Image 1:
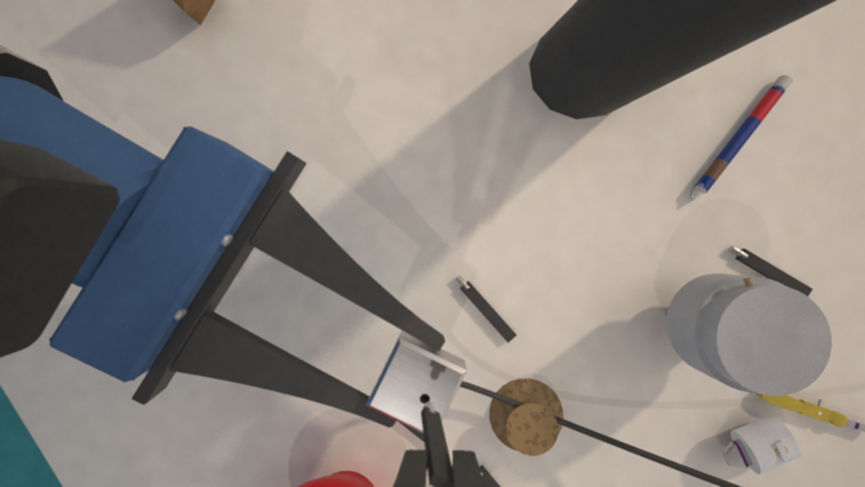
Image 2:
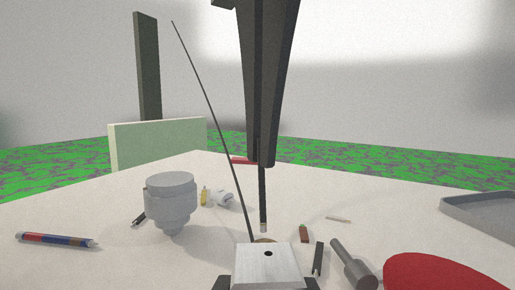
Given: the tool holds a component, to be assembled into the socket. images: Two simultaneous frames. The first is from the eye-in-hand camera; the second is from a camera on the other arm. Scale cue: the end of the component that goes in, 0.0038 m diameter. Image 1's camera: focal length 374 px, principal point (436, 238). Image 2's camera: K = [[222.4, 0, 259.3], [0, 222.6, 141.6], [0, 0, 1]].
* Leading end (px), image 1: (429, 406)
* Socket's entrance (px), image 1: (424, 398)
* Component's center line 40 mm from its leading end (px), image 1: (439, 465)
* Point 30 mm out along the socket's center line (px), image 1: (422, 435)
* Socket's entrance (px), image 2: (268, 253)
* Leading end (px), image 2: (263, 231)
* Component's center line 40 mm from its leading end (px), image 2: (260, 154)
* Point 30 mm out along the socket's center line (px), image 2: (269, 198)
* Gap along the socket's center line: 11.9 mm
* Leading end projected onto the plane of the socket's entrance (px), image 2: (262, 252)
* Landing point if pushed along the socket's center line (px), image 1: (429, 394)
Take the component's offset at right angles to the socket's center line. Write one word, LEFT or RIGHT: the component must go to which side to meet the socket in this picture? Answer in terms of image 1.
LEFT
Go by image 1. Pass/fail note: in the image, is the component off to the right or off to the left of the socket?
Off to the right
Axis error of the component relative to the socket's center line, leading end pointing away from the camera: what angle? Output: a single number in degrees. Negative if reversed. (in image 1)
1
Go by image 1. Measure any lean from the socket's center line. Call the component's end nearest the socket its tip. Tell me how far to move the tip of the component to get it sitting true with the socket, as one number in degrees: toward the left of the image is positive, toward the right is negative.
-5°
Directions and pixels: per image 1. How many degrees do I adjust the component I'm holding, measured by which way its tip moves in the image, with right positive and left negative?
5°
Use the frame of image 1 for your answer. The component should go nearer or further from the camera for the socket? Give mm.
Further, 2.2 mm.
